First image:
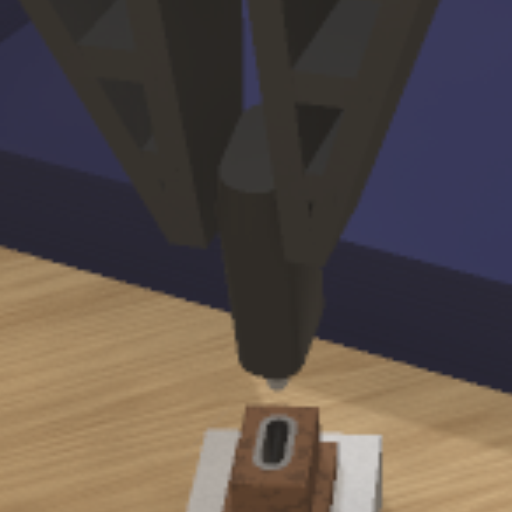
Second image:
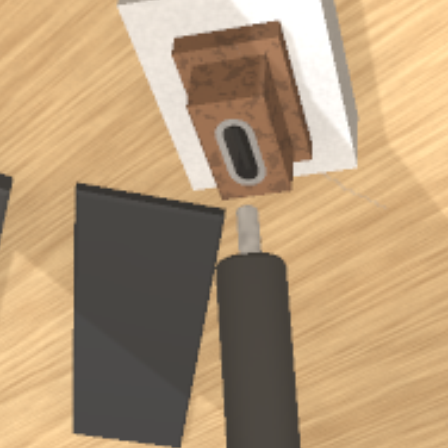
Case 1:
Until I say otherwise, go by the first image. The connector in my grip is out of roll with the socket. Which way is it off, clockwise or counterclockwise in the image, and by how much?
Clockwise, by 11.9°.

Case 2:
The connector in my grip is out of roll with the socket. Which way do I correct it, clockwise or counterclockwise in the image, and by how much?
Counterclockwise, by 11.9°.

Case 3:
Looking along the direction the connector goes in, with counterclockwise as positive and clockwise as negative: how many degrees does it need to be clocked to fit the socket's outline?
11.9°

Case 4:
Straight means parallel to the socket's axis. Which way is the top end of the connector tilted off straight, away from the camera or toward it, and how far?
Toward the camera, 20.0 degrees

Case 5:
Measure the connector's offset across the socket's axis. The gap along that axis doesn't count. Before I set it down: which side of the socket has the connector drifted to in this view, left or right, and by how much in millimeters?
Right, 1.9 millimeters

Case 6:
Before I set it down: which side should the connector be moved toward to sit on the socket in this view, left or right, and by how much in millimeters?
Left, 1.9 millimeters

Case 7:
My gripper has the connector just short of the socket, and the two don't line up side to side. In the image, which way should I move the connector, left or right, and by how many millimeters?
Left, 1.9 mm
